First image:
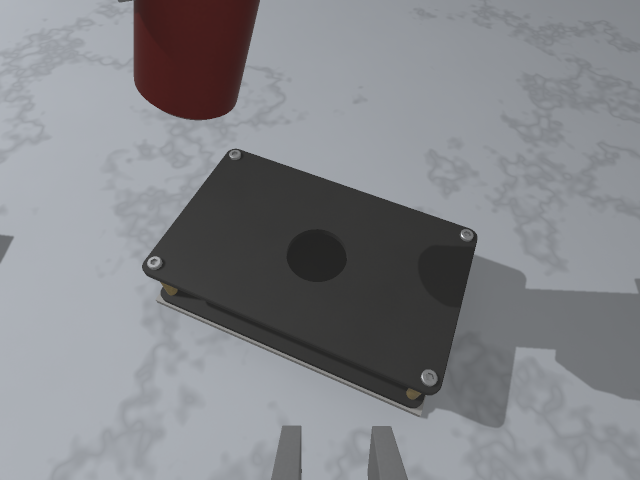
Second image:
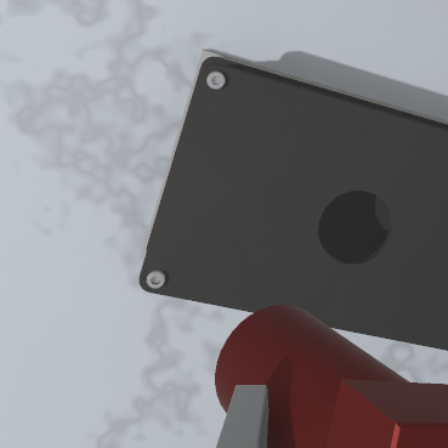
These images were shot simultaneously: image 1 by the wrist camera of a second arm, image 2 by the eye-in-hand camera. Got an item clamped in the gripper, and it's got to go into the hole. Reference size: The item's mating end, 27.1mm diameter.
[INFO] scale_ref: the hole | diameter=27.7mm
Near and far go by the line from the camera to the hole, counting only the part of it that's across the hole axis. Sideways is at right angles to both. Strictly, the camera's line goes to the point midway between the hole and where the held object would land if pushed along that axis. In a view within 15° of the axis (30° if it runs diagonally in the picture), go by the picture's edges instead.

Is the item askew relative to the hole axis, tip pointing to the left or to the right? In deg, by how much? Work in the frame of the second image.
Left, 19°

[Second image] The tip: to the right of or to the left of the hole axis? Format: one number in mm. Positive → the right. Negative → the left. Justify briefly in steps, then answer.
Tip at (269, 362), hole at (355, 227)
Gap along the axis ≈ 83.2 mm
Pushed straight in, it lands at (247, 237)
Its miss has a component of 103.3 px to the left
Scale that way ≈ 2.84 px/mm
Offset = 103.3 / 2.84 = 36.4 mm
So: -36.4
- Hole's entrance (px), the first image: (317, 254)
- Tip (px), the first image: (187, 92)
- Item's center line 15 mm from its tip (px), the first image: (193, 41)
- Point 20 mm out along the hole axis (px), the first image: (318, 229)
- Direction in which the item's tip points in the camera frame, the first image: [-0.34, 0.57, 0.75]
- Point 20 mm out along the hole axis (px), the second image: (368, 247)
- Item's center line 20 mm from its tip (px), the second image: (308, 398)
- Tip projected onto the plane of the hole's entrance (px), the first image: (231, 247)

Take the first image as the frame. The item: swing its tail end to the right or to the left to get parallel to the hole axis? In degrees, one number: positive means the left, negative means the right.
+18

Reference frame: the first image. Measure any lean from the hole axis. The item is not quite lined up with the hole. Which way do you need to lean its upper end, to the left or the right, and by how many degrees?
To the left, 18°
